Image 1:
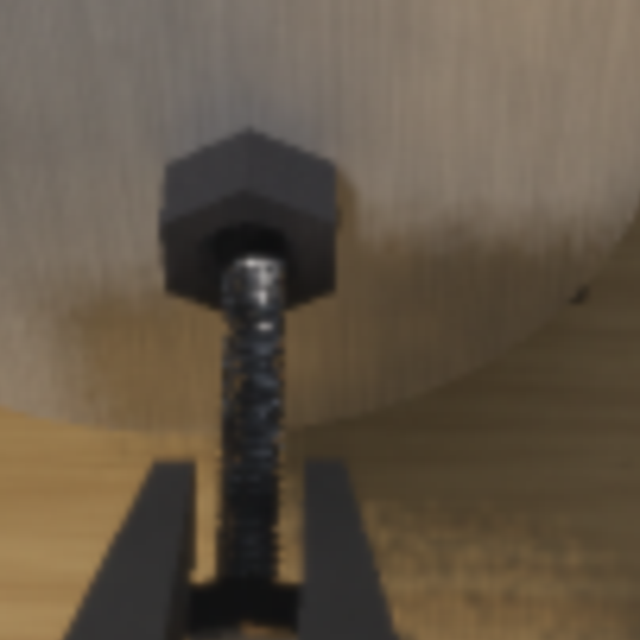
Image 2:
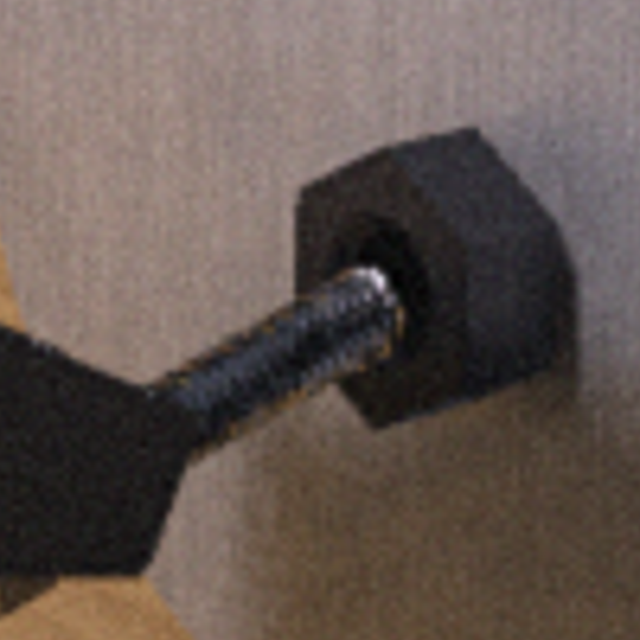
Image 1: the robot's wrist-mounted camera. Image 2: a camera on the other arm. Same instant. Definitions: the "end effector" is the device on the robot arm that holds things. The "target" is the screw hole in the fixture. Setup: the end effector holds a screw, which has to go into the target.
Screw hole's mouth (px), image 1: (249, 259)
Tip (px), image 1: (256, 271)
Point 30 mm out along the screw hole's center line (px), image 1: (233, 537)
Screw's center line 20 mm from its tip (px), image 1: (250, 474)
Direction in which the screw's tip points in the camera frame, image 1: [-0.01, -0.80, 0.60]
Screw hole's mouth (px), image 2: (378, 290)
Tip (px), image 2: (375, 306)
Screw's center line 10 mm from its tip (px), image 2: (259, 373)
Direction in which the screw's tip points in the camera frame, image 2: [0.66, -0.32, 0.69]
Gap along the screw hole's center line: 1 mm
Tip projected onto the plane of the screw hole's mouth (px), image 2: (384, 303)
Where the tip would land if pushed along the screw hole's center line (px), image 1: (256, 264)
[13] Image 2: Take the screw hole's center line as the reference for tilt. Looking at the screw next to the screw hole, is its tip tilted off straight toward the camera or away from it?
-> Its tip is tilted off toward the camera.
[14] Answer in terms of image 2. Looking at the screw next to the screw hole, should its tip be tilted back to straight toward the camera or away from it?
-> Its tip should be tilted back away from the camera.
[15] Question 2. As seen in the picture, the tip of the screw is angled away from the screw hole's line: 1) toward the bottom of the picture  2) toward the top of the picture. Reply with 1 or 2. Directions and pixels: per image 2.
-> 2
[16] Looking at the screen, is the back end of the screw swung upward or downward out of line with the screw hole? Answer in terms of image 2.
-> downward
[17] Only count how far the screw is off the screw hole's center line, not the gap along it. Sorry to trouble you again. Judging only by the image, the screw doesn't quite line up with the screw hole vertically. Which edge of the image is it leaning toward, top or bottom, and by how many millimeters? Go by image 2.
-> Bottom, 1 mm
